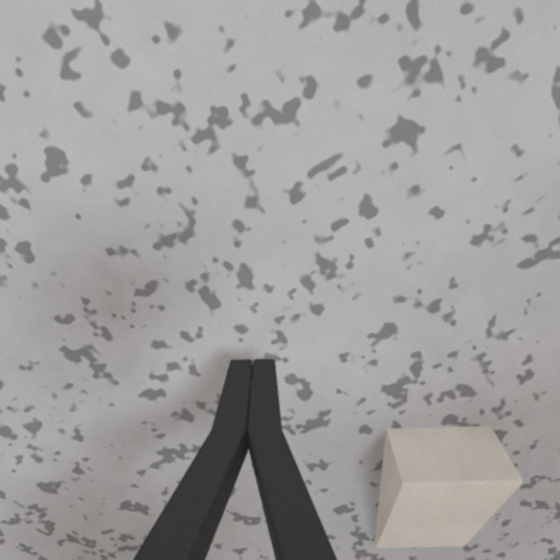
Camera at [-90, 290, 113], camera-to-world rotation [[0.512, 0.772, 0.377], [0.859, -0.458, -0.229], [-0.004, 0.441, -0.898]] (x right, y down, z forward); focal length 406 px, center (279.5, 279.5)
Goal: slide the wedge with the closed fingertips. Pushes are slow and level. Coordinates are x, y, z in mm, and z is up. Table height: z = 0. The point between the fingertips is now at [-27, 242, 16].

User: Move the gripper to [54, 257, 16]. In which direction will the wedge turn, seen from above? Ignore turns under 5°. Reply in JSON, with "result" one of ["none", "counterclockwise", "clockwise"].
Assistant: {"result": "none"}

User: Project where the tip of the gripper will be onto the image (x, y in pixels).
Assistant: [404, 508]
